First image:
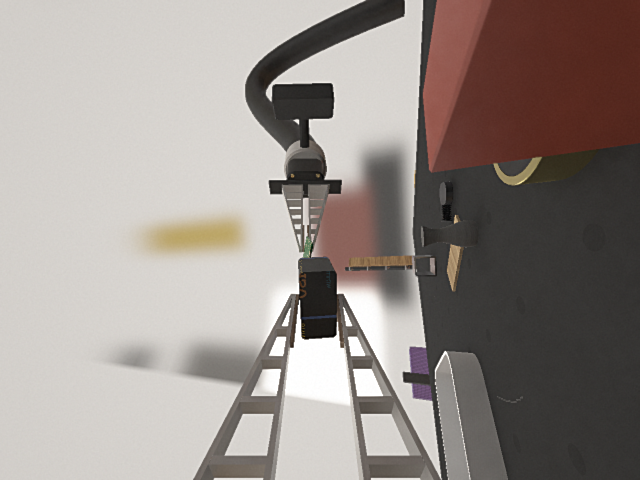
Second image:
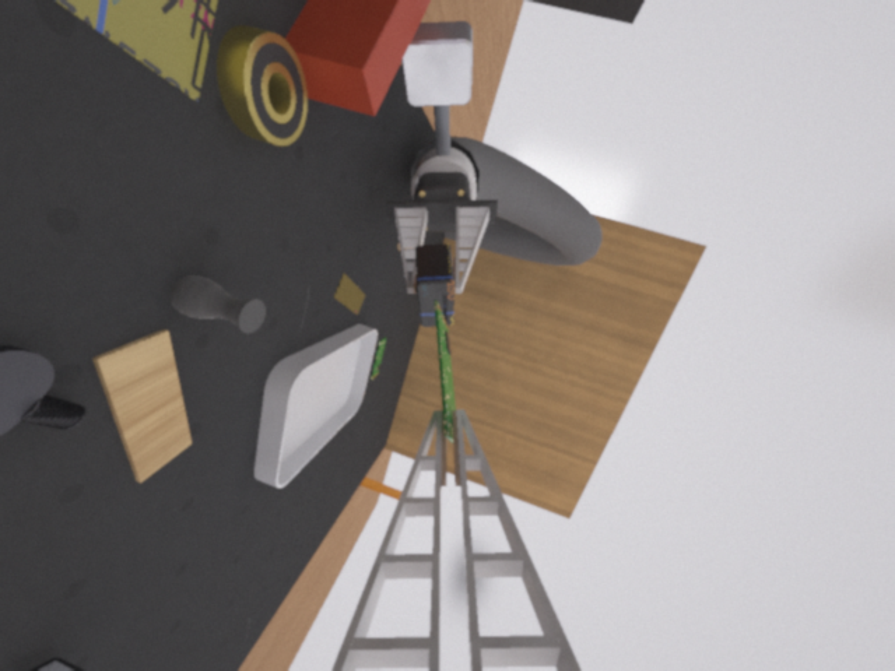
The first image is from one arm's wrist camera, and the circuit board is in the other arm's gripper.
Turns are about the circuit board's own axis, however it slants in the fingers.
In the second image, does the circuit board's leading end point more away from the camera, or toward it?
away
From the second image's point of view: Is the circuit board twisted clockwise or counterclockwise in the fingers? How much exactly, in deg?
11° counterclockwise
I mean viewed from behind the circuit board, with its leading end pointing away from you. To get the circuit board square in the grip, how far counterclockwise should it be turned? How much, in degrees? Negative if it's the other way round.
-11
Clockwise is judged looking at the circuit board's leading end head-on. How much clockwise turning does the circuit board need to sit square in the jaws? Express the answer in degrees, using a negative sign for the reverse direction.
-11
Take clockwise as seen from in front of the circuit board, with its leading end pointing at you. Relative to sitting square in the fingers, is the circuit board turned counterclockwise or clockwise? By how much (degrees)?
11° clockwise
